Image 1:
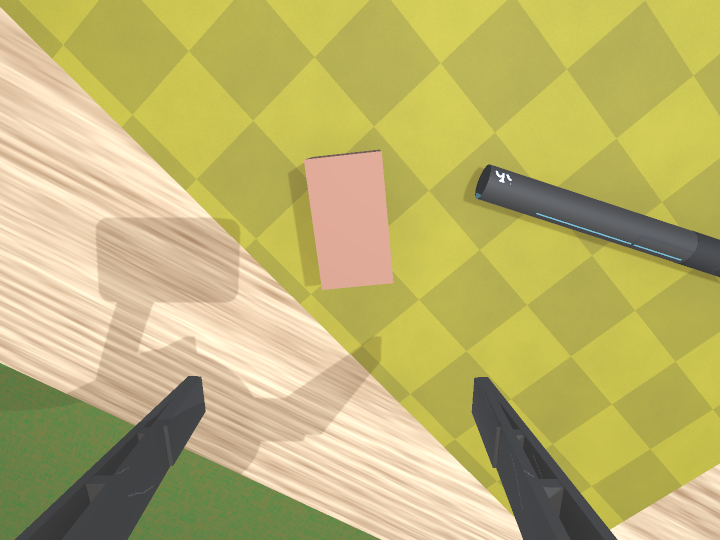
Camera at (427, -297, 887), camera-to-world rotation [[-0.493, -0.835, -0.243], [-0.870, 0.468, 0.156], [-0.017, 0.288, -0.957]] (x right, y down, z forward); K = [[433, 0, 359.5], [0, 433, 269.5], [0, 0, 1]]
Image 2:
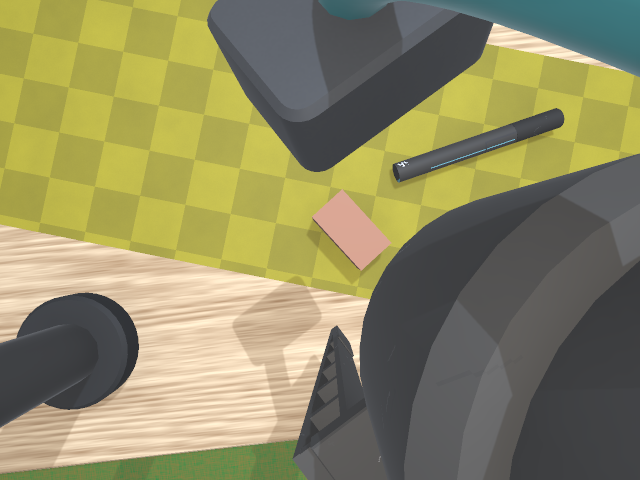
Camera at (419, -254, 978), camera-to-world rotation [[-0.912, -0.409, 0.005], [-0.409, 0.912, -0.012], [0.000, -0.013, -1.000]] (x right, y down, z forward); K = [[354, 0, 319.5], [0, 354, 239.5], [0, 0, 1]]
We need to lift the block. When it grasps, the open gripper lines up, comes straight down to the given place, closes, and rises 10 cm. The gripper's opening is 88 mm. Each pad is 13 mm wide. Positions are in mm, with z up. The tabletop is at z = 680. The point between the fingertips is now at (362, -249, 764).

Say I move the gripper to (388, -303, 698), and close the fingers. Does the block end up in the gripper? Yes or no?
No

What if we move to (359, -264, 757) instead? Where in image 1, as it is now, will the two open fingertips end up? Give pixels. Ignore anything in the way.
(252, 370) and (512, 371)

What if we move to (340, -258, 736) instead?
(278, 387) and (500, 387)

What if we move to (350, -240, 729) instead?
(233, 378) and (446, 378)

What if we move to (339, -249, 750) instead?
(253, 419) and (490, 420)
